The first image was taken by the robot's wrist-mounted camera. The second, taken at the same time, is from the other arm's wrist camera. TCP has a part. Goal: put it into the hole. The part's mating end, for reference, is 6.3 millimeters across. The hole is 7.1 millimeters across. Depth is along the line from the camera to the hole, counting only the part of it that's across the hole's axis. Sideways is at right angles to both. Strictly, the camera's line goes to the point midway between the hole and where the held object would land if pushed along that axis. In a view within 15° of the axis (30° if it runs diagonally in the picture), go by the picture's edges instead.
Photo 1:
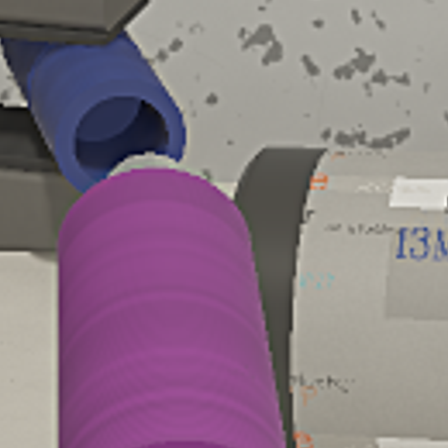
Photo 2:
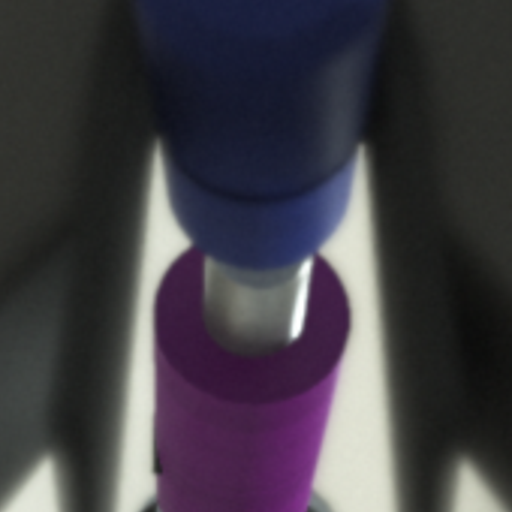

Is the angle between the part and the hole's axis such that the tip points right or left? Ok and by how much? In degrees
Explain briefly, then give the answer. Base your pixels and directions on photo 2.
Tip at (260, 244)
30 mm back along its center line: (238, 438)
If it were straight, that would be at (258, 367)
The difference has a component of 19.1 px left
At about 13.03 px/mm, that's 19.1 / 13.03 = 1.5 mm
Its rear end leans asin(1.5 / 30) = 3° that way, so its tip points right
Answer: 3 degrees right
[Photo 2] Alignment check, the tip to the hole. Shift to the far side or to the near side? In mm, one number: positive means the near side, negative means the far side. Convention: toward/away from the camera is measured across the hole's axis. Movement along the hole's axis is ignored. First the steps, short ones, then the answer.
Photo 2: tip at (260, 244), hole at (259, 181)
Photo 1: tip at (148, 192), hole at (121, 141)
Let g be the gap along the axis, d the offset away from photo 2's camera, and s the offset to the right in photo 2
s ≈ 0.1 mm
In photo 2 it looks 3.7 mm out along the axis: 0.36 g - 0.93 d = 3.7
In photo 1 it looks 4.0 mm out along the axis: 0.43 g + 0.37 d - 0.82 s = 4.0
Solving: g = 9.7 mm, d = -0.2 mm
Answer: -0.2
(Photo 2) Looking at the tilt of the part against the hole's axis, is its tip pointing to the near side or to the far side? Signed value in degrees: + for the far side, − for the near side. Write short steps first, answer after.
Tip at (260, 244)
30 mm back along its center line: (238, 438)
If it were straight, that would be at (258, 367)
The difference has a component of 73.2 px to the near side
At about 12.54 px/mm, that's 73.2 / 12.54 = 5.8 mm
Its rear end leans asin(5.8 / 30) = 11° that way, so its tip points to the far side
Answer: 11
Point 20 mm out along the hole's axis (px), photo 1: (189, 256)
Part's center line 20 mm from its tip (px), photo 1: (162, 342)
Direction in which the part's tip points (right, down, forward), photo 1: [-0.16, -0.54, 0.83]
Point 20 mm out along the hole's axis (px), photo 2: (258, 292)
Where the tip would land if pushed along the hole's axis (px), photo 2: (260, 185)
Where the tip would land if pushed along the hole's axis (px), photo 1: (118, 140)
